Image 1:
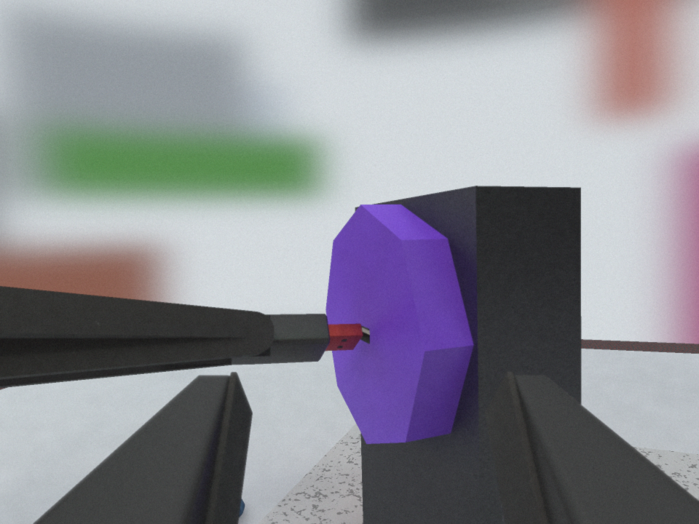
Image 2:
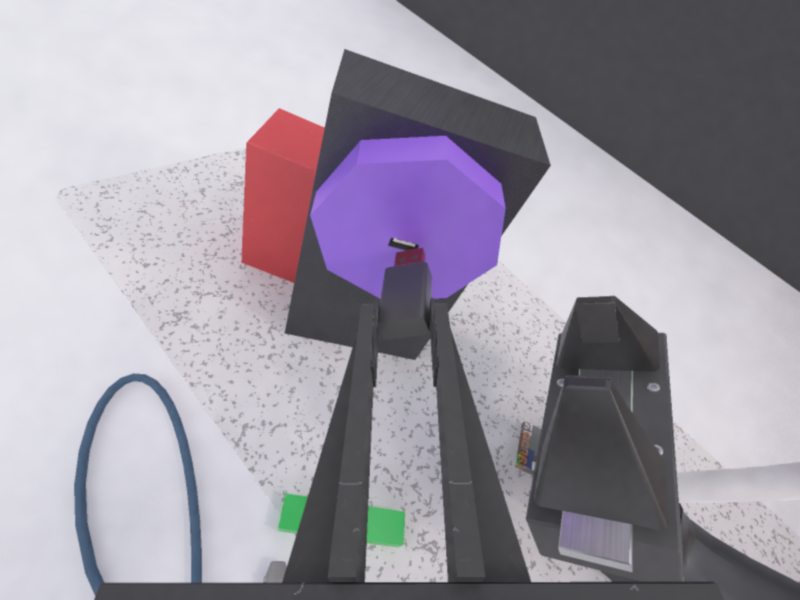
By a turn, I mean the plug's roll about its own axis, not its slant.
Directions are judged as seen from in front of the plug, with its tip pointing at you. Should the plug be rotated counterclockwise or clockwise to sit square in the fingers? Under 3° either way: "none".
Counterclockwise
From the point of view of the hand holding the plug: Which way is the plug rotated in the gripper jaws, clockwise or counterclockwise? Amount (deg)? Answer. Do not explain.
Counterclockwise, 16.2°
